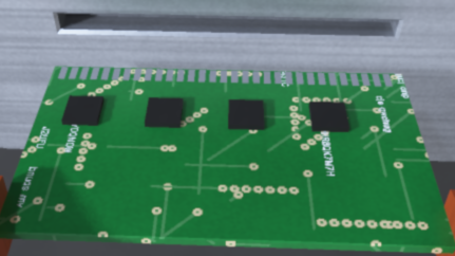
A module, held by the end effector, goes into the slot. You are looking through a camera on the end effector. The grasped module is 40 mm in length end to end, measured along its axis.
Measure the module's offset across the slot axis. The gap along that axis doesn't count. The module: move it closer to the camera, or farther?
Closer

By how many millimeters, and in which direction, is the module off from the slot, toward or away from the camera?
3.3 mm away from the camera

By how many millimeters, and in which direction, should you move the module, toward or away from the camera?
3.3 mm toward the camera
